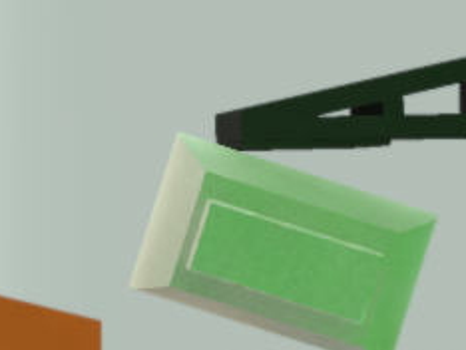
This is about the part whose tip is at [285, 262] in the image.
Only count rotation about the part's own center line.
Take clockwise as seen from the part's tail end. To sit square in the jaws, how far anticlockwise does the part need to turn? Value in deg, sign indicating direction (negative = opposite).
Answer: -20
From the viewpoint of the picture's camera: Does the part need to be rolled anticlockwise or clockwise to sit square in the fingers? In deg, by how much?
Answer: 20 degrees anticlockwise
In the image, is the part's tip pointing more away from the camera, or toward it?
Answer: Toward
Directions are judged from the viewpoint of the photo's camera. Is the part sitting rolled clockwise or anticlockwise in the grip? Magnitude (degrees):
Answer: 20 degrees clockwise
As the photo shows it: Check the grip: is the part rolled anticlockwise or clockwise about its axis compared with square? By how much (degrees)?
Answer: 20 degrees clockwise
